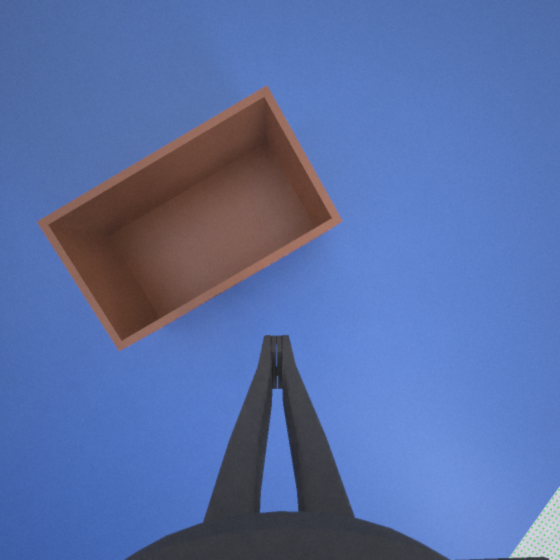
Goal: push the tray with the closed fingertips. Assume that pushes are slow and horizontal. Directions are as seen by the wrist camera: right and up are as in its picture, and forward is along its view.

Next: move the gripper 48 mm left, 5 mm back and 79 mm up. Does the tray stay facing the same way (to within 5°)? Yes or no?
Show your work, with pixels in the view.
The push goes from (276, 353) to (188, 212).
In the view, it goes mostly up.
The center of mass is at (207, 229). Projected to the push's height, it's at (199, 225).
The push's line passes through the center of mass.
Pushing up, through the center of mass, slides it with almost no turn.
Answer: Yes
